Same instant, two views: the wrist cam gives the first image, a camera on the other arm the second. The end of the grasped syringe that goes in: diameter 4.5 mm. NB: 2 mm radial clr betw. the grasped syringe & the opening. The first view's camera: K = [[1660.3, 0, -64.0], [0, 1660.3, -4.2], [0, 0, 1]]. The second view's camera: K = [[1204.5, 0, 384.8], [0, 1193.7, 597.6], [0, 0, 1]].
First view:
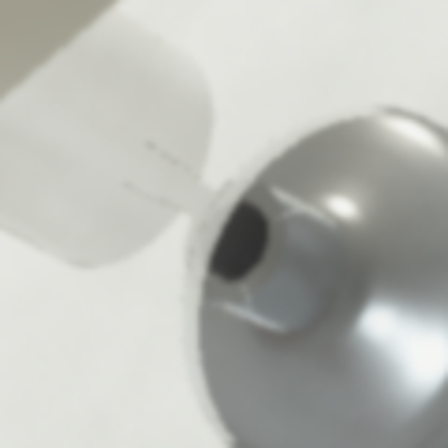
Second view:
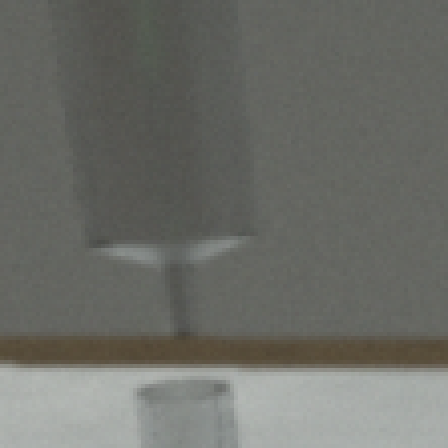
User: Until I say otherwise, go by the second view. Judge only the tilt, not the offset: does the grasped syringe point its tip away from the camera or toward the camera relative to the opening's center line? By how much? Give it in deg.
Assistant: toward, 4°
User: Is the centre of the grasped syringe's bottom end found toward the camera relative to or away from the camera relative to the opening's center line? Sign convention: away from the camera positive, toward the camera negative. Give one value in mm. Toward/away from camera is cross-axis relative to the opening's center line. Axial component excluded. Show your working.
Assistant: The second view: tip at (183, 334), opening at (183, 389)
The first view: tip at (199, 200), opening at (233, 240)
Let g be the gap along the axis, d the offset away from the second view's camera, and s the offset to the right in the second view
s ≈ 0.7 mm
In the second view it looks 7.0 mm out along the axis: 0.97 g + 0.23 d = 7.0
In the first view it looks -2.1 mm across the axis (down is positive): -0.95 d - 0.3 s = -2.1
Solving: g = 6.7 mm, d = 2.0 mm
=> 2.0
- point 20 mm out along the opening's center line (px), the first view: (97, 176)
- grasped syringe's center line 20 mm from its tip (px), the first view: (57, 117)
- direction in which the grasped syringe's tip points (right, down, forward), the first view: [0.72, 0.43, 0.54]
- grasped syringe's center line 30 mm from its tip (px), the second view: (154, 84)
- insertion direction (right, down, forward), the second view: [0.03, 0.92, 0.40]
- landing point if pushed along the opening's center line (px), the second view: (188, 385)
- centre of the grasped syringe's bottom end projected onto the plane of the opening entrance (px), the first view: (243, 221)
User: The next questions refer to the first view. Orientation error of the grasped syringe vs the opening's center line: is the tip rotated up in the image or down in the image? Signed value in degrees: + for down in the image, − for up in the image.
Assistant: 3
